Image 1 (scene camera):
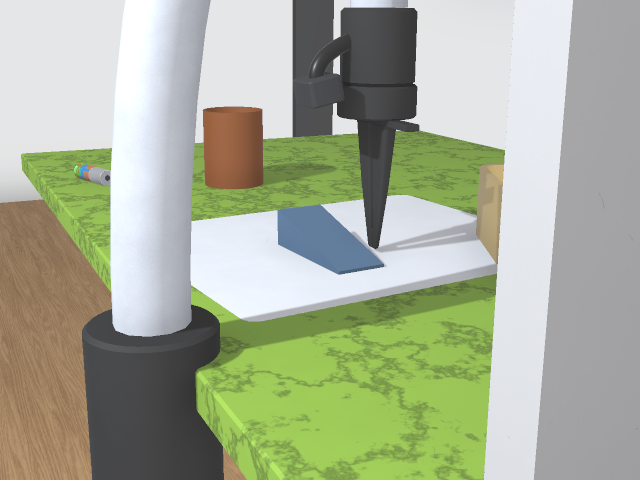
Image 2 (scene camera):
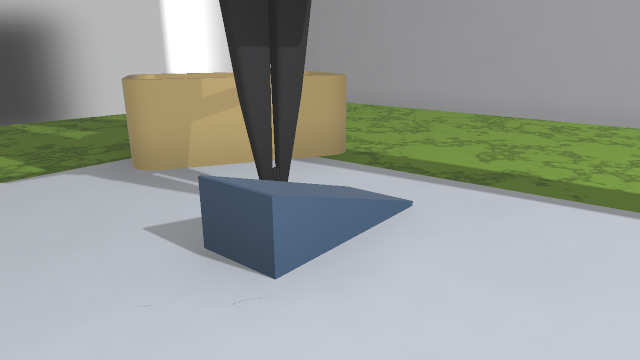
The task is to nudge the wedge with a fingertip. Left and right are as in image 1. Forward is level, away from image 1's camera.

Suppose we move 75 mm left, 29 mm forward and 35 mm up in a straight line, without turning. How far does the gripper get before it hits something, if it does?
About 31 mm
